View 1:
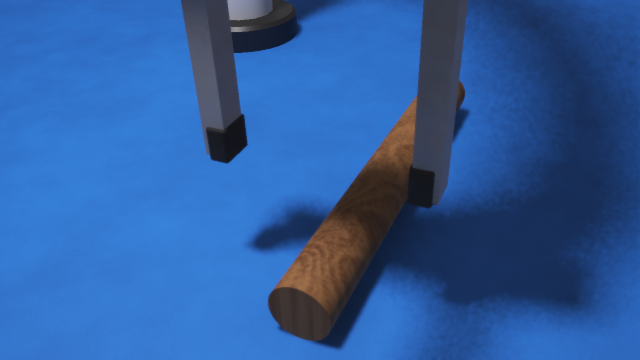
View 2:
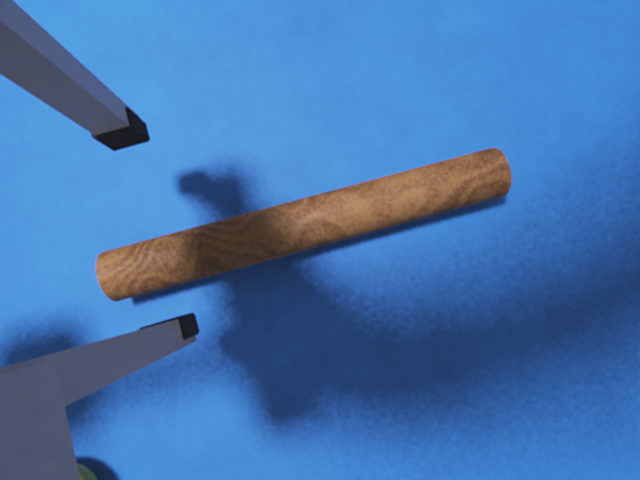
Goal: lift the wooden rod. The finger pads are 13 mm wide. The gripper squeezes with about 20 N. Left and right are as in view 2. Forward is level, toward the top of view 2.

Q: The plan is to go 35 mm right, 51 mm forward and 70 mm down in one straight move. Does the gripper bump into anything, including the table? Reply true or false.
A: true
